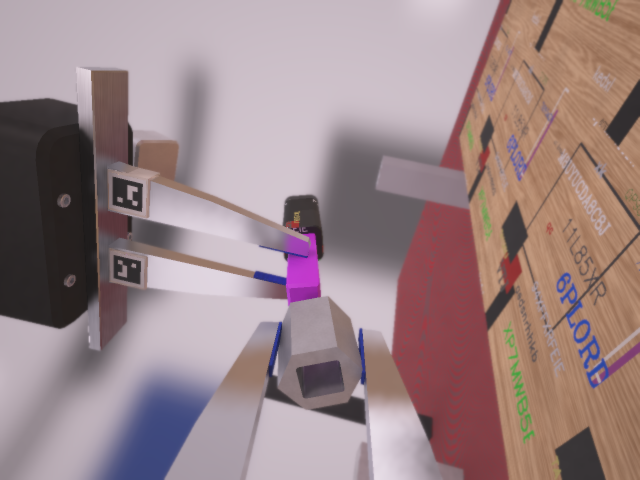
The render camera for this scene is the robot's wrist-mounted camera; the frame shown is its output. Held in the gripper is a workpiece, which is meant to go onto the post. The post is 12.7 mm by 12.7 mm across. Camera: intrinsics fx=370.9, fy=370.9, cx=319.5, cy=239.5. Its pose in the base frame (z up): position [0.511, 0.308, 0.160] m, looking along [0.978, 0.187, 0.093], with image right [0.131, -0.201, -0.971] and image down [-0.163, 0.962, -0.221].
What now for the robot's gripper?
Roll the workpiece 6° clockwise, as seen from its rear end. Move the workpiece 3.3 mm to the left and 6.3 mm nearer to the camera. Then slide it straight on.
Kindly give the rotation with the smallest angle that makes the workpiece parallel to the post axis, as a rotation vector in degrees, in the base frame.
[0, 2, 1]
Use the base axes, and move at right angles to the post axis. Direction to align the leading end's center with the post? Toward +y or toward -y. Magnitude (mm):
5.2 mm -y
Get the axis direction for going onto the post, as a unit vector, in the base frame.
[0.95, -0.21, 0.23]
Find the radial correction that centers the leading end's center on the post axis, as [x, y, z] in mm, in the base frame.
[-2.2, -5.2, 4.4]
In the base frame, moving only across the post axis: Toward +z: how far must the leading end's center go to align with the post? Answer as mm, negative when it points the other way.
+4.4
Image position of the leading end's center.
(314, 324)
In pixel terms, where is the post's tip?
(304, 299)
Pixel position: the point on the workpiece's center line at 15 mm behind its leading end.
(317, 353)
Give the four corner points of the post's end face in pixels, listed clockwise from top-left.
(288, 288), (317, 285), (319, 309), (291, 312)
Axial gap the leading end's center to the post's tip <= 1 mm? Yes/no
No
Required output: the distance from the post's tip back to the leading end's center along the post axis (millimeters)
7.2
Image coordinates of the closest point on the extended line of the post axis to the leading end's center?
(304, 310)
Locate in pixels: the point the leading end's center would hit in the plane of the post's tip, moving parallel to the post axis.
(313, 312)
